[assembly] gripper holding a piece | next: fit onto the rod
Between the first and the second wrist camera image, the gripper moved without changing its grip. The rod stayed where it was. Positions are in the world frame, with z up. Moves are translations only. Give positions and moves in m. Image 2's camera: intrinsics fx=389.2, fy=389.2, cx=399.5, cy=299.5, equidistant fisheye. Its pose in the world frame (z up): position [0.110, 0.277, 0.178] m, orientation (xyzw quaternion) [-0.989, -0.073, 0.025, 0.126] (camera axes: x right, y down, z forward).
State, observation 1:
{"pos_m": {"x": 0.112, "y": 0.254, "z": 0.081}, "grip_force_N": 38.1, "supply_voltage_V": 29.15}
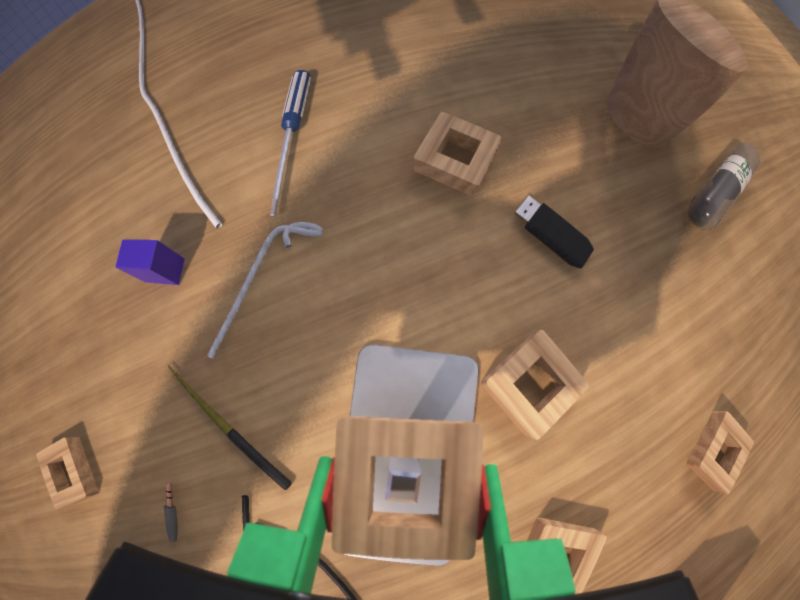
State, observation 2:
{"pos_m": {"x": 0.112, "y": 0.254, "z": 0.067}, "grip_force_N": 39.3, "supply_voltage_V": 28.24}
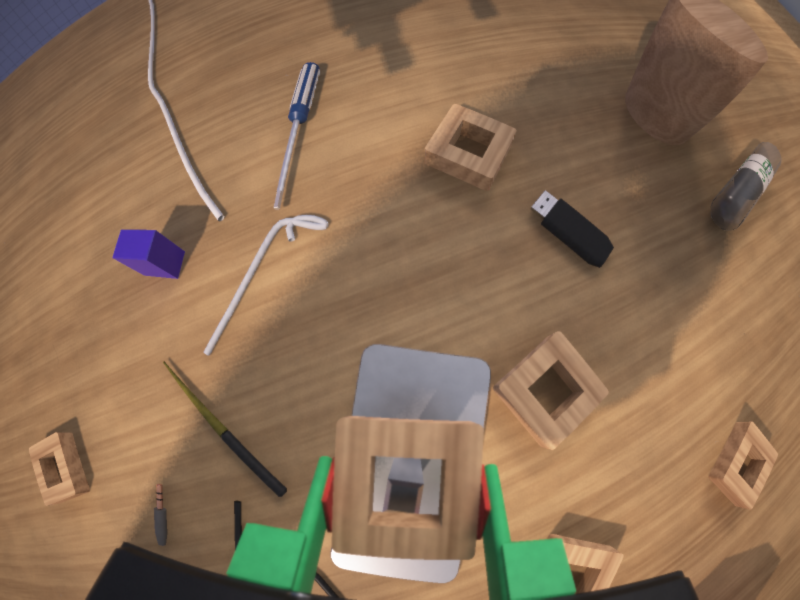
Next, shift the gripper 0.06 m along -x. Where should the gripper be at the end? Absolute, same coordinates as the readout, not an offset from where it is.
{"x": 0.052, "y": 0.254, "z": 0.067}
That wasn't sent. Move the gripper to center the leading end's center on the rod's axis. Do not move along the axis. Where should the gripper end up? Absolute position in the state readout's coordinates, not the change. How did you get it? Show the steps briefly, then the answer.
Now at {"x": 0.112, "y": 0.254, "z": 0.067}
Move by {"x": 0.000, "y": -0.005, "z": 0.000}
x: 0.112 + 0.000 = 0.112
y: 0.254 - 0.005 = 0.249
z: 0.067 + 0.000 = 0.067
=> {"x": 0.112, "y": 0.249, "z": 0.067}
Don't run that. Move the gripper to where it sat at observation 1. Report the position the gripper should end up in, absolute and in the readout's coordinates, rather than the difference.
{"x": 0.112, "y": 0.254, "z": 0.081}
